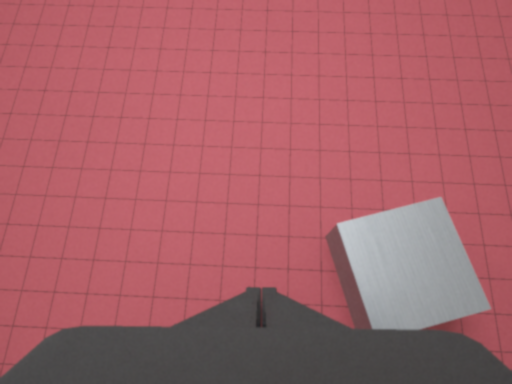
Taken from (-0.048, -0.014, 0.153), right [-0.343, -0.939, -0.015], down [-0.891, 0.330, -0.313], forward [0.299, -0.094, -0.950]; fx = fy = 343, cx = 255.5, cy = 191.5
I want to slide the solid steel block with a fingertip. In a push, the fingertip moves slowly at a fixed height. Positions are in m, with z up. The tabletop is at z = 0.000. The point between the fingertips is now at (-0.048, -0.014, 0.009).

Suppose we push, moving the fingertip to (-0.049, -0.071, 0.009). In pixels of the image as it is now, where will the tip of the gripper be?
(389, 258)

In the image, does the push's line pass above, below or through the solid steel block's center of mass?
Above it

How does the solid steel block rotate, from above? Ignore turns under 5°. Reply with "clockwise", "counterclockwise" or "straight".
clockwise
